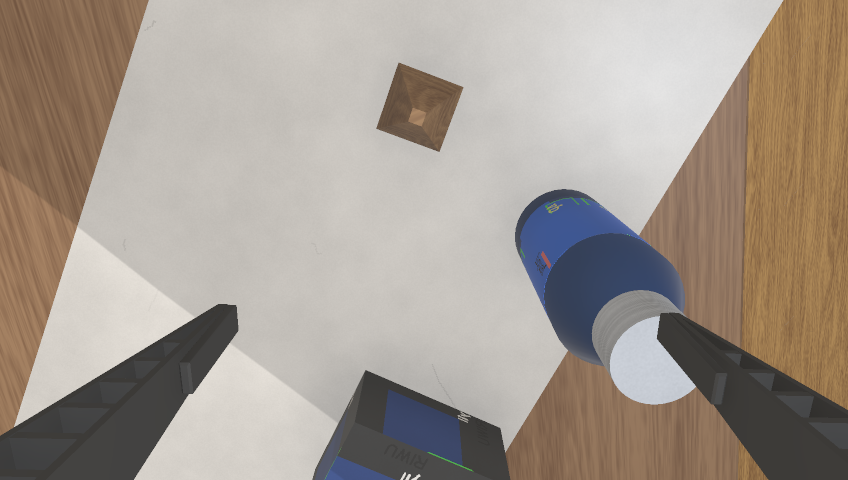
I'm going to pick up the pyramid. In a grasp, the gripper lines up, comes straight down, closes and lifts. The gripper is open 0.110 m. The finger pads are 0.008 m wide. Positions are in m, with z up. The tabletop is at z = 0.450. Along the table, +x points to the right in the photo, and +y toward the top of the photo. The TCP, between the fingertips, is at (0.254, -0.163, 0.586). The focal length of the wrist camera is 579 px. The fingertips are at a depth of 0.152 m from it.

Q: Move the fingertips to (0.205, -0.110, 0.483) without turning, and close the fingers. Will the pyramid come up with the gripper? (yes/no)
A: yes

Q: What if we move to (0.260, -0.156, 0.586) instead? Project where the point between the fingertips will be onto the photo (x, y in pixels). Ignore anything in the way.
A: (469, 297)

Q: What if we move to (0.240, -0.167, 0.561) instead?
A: (398, 301)
